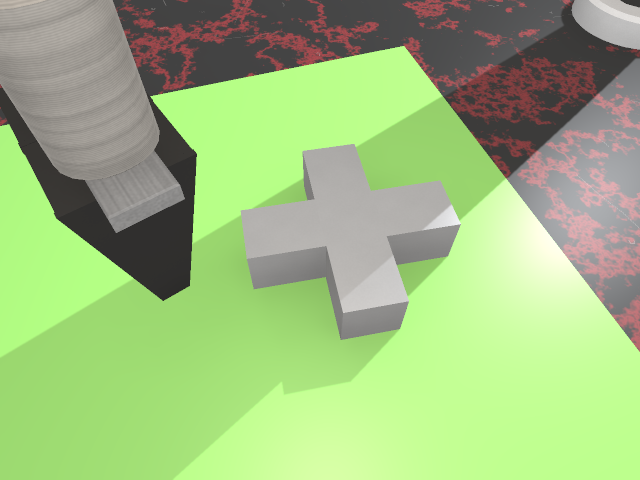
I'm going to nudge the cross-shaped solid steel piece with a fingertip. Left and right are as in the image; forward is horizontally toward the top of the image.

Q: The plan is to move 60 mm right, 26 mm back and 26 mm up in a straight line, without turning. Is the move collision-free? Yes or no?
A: Yes
